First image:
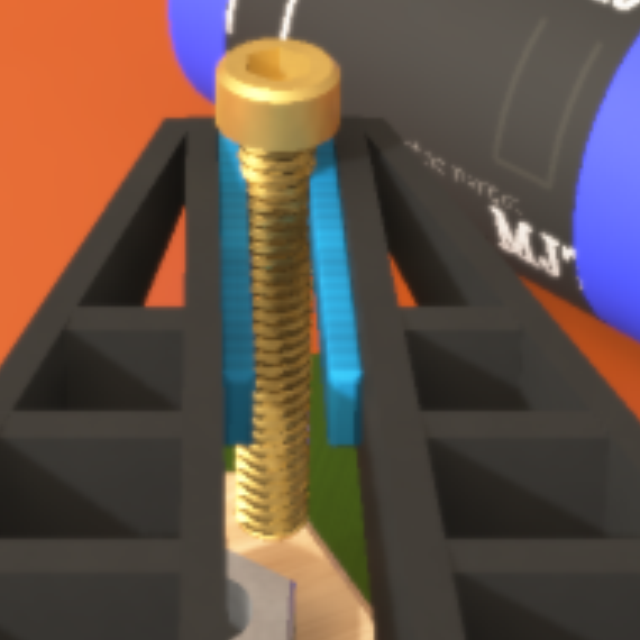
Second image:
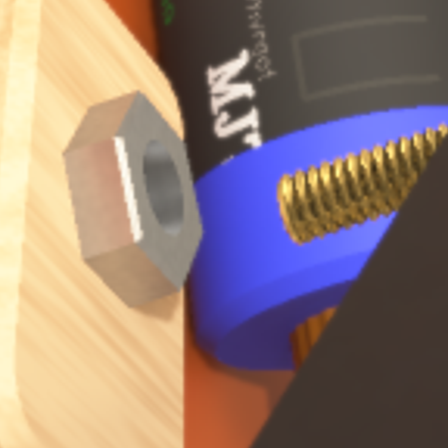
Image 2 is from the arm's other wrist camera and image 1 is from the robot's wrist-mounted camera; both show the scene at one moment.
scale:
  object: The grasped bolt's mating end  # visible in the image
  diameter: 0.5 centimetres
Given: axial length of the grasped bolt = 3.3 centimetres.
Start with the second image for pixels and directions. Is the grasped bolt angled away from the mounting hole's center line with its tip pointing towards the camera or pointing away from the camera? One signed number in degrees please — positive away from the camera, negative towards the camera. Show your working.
If it were straight, the grasped bolt would be seen about 72° from end-on
It's seen about 72° from end-on
Its back end leans 72 - 72 = 0°
So: 0
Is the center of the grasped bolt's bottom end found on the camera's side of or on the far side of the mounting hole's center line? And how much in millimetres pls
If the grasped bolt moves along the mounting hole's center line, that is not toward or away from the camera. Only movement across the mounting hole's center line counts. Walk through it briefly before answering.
The second image: tip at (289,210), mounting hole at (164,187)
The first image: tip at (271,516), mounting hole at (204,608)
Let g be the gap along the axis, d the offset away from the second image's camera, and s the offset downward in the second image
s ≈ 4.1 mm
In the second image it looks 7.8 mm out along the axis: 0.93 g + 0.36 d - 0.01 s = 7.8
In the first image it looks 4.4 mm across the axis (right is positive): 0.49 d + 0.87 s = 4.4
Solving: g = 7.8 mm, d = 1.7 mm
So: 1.7 mm to the far side
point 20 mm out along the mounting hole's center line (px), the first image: (205,348)
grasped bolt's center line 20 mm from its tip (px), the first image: (275,248)
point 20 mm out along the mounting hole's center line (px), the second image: (433,98)
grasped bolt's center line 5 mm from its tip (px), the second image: (356,188)
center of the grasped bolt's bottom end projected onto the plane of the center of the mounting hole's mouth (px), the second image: (187,244)
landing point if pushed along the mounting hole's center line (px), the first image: (270,614)
